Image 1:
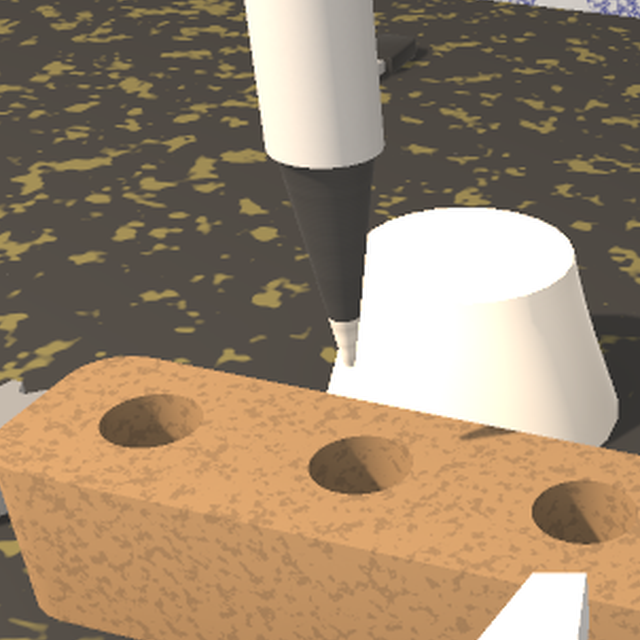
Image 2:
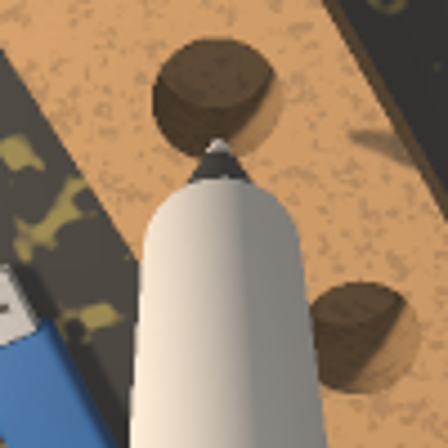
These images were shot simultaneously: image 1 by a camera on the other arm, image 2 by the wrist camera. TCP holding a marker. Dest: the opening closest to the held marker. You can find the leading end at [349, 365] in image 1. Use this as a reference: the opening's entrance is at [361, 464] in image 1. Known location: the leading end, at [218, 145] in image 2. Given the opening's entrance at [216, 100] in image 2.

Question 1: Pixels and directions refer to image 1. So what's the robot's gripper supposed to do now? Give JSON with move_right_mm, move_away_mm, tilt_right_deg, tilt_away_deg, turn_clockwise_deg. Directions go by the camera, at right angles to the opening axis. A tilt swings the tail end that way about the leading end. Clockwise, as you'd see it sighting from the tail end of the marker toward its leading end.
{"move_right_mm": 0.0, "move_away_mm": 0.0, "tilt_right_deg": 0, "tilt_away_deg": 0, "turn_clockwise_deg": 0}
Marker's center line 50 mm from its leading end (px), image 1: [318, 82]
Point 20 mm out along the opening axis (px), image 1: [350, 372]
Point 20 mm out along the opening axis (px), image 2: [218, 142]
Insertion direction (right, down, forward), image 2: [0.00, -0.43, 0.90]
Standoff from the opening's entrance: 21.5 mm
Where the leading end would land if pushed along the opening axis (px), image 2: [216, 100]
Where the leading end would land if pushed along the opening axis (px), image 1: [360, 464]
